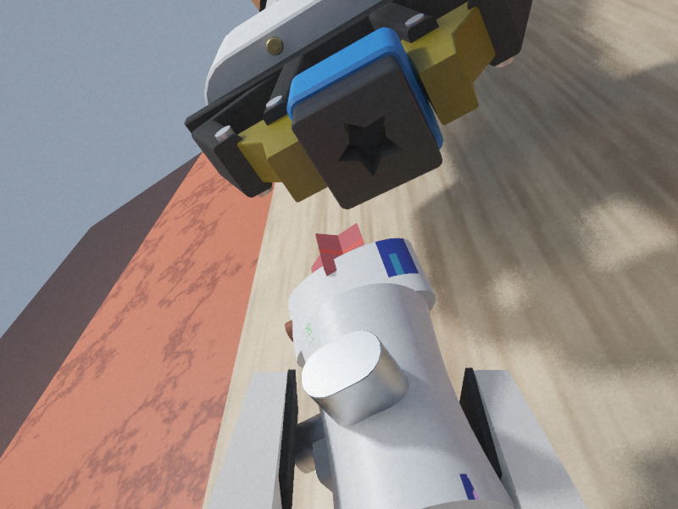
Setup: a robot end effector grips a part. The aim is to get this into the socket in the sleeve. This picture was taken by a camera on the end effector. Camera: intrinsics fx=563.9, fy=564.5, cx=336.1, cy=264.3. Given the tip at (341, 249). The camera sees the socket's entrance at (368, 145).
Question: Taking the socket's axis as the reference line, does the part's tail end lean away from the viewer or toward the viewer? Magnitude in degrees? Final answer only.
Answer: away, 2°

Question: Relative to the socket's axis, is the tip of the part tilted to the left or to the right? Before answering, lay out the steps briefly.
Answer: Tip at (341, 249)
30 mm back along its center line: (378, 374)
If it were straight, that would be at (343, 374)
The difference has a component of 34.8 px to the right
At about 7.11 px/mm, that's 34.8 / 7.11 = 4.9 mm
Its tail end leans asin(4.9 / 30) = 9° that way, so its tip points to the left
So: left

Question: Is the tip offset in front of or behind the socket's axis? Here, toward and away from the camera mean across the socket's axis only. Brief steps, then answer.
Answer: Tip at (341, 249), socket at (368, 145)
Gap along the axis ≈ 20.8 mm
Pushed straight in, it lands at (340, 193)
Its miss has a component of 45.7 px away from the viewer
Scale that way ≈ 4.37 px/mm
Offset = 45.7 / 4.37 = 10.5 mm
So: behind

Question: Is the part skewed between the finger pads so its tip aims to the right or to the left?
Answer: left
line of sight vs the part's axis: 38°
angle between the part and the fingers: 10°
